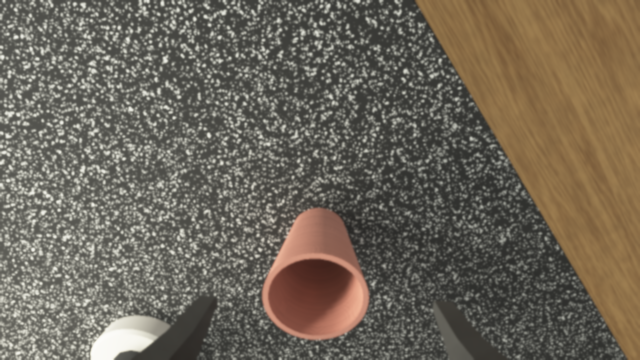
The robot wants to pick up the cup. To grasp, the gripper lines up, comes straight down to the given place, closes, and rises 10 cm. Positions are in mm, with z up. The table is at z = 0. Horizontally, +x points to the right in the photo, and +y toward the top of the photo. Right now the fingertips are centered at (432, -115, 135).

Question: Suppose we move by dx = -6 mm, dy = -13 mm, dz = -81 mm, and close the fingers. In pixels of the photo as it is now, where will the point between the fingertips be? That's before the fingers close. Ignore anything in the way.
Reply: (315, 231)

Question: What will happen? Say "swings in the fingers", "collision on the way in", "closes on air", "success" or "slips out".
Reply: slips out

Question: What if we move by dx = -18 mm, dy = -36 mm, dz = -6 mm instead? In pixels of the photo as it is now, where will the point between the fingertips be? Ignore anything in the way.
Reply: (286, 353)

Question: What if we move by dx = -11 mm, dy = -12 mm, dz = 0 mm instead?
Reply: (297, 324)
